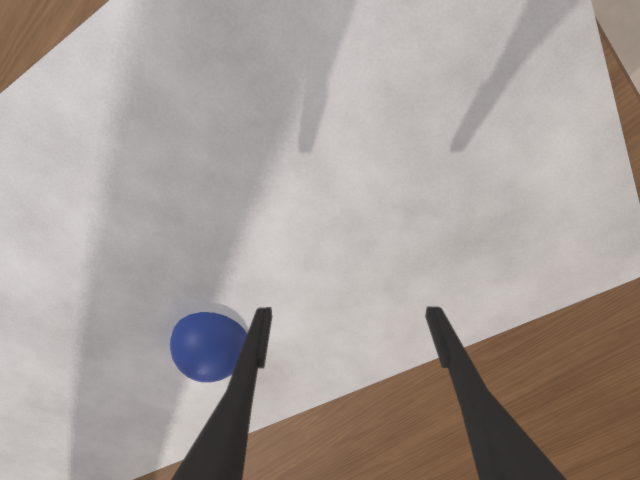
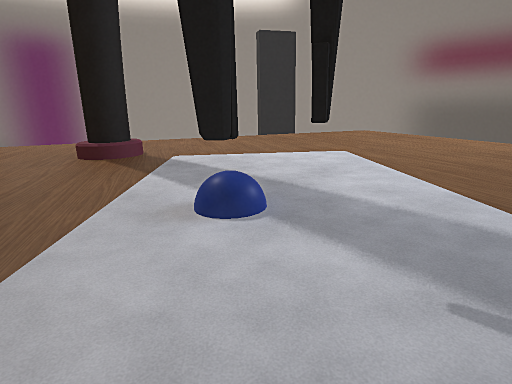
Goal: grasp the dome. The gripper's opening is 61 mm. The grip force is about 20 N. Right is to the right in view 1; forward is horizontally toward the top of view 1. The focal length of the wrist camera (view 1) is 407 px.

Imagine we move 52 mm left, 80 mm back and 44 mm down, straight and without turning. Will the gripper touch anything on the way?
Yes

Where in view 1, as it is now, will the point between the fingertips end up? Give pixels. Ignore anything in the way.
(251, 366)

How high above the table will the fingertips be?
11 mm
